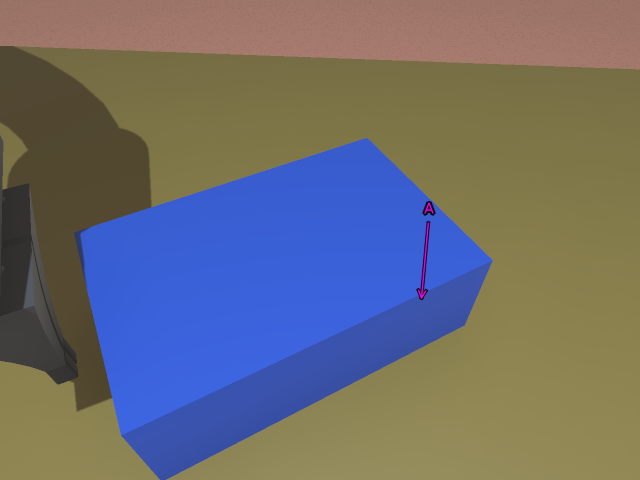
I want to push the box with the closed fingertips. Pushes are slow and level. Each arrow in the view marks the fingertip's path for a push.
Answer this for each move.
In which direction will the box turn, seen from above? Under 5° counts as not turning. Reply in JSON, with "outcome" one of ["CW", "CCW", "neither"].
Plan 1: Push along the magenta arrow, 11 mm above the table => {"outcome": "CW"}
